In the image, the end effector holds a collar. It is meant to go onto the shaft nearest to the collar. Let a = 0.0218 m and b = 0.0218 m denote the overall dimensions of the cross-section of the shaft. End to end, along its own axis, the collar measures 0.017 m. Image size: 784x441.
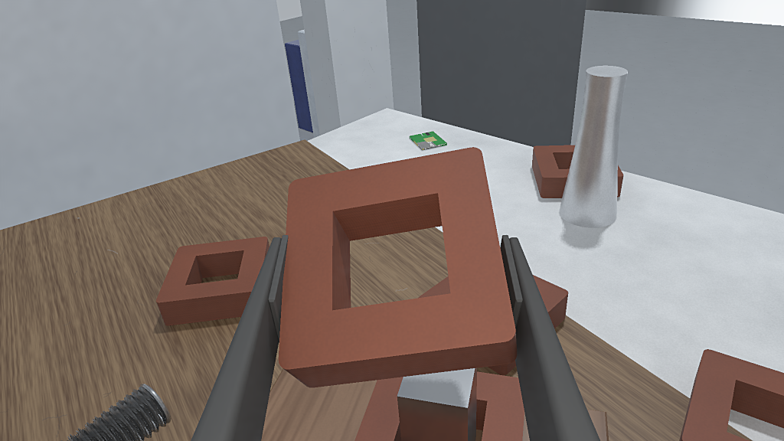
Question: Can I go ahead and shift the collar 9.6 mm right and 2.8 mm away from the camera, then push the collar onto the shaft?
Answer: Not yet. Swing the collar's upper end 9 deg right and 27 deg away from the camera, pivoting on its leading end. Turn it 14 deg clockwise, as seen from its upper end. Then make that move, and guide it straight on.
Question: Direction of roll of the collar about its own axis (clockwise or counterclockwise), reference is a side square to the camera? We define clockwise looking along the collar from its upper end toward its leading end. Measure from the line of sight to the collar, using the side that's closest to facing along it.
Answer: Clockwise
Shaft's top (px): x=438, y=375
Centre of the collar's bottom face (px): x=400, y=277
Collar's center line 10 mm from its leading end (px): x=392, y=261
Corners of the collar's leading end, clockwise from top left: x=308, y=211, x=485, y=180, x=519, y=363, x=302, y=389
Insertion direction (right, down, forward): [0.07, 0.85, 0.52]
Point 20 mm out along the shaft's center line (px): x=436, y=328
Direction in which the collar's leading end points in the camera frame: [0.22, 0.52, 0.83]
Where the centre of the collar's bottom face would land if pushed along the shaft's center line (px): x=408, y=383
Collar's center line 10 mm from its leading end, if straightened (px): x=398, y=247
